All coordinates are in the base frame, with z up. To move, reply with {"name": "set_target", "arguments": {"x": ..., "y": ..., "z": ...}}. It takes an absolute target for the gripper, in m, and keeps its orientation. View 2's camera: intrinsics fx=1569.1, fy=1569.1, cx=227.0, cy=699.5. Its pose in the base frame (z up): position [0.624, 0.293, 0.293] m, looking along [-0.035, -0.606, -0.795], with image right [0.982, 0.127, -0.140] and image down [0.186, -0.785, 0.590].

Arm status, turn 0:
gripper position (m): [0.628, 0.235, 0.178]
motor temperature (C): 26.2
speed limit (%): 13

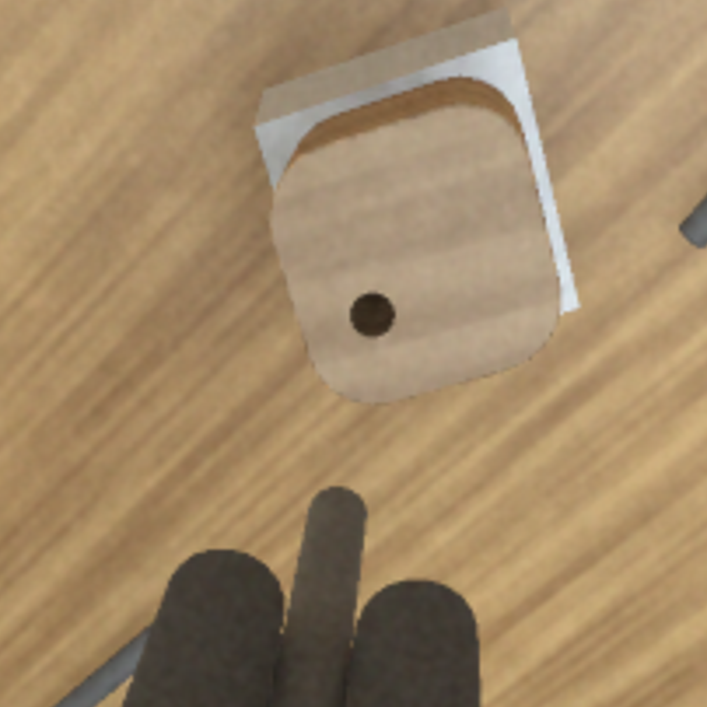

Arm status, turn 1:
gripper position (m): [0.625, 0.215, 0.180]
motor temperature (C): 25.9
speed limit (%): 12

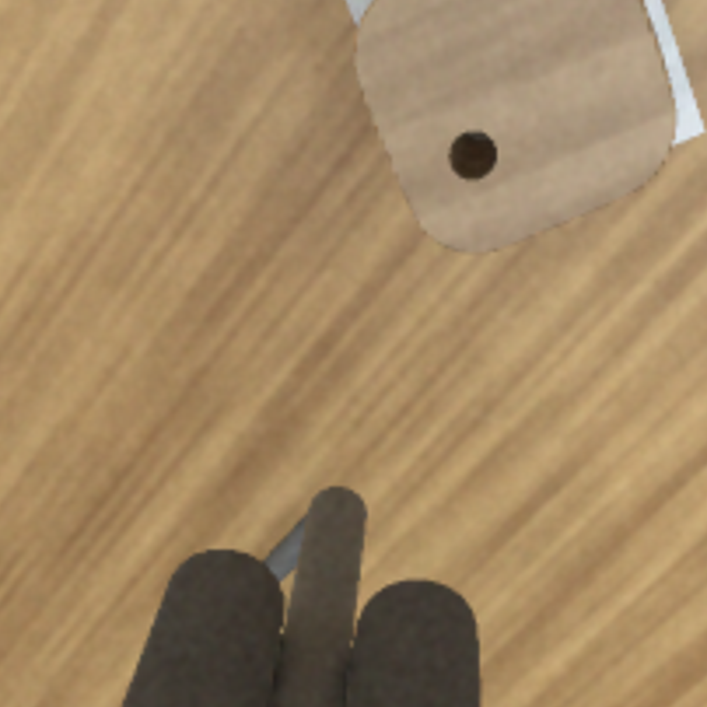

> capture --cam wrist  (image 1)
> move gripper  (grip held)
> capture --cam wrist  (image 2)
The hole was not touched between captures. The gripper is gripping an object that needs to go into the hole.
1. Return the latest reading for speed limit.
12%
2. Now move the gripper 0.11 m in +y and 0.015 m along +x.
{"name": "set_target", "arguments": {"x": 0.640, "y": 0.325, "z": 0.180}}
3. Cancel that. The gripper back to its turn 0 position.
{"name": "set_target", "arguments": {"x": 0.628, "y": 0.235, "z": 0.178}}
